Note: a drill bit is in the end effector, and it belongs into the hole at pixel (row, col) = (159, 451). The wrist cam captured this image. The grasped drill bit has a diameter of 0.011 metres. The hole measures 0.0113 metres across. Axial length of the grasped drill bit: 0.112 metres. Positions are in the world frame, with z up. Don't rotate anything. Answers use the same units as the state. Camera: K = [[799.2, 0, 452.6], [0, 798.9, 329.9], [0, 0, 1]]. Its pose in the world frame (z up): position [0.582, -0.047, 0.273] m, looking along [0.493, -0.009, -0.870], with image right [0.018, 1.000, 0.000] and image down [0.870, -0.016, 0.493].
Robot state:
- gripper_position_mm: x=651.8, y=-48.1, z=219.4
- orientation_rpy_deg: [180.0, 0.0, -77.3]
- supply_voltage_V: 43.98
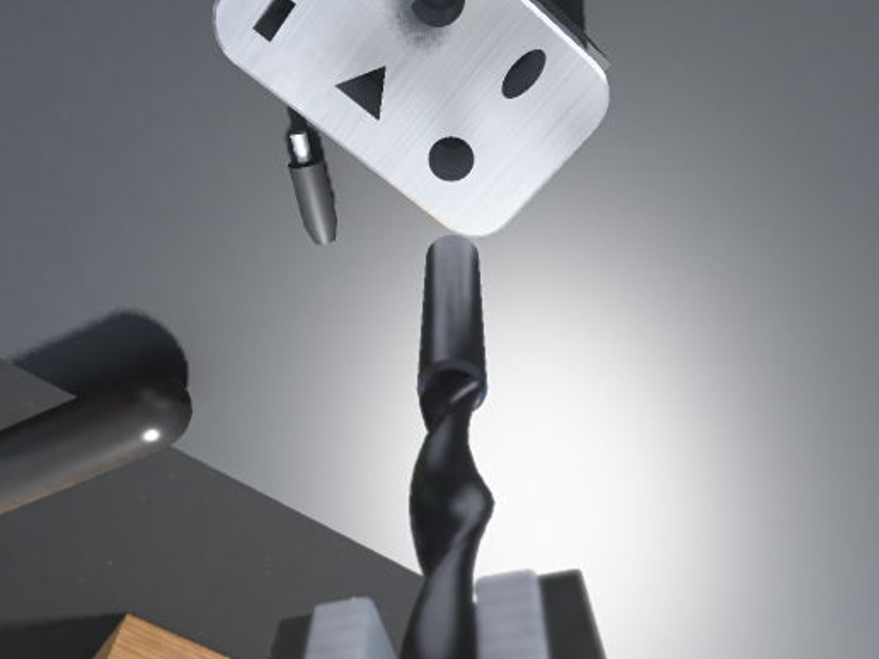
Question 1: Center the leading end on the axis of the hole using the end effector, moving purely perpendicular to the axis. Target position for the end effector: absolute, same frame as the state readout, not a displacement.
x=642.7, y=-48.3, z=219.4
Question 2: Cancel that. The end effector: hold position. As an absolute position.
x=651.8, y=-48.1, z=219.4
